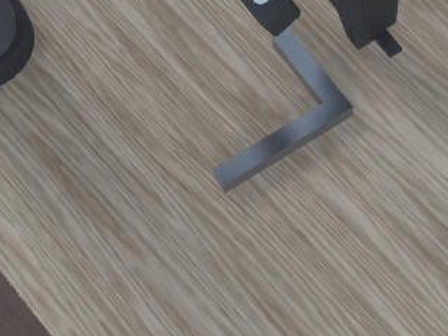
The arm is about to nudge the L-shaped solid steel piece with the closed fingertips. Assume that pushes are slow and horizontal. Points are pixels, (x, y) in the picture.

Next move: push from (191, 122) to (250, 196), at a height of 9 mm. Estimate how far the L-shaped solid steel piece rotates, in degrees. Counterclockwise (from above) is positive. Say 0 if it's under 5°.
25

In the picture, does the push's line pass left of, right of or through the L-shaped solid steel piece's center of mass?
Left of it

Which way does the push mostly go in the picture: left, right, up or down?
down
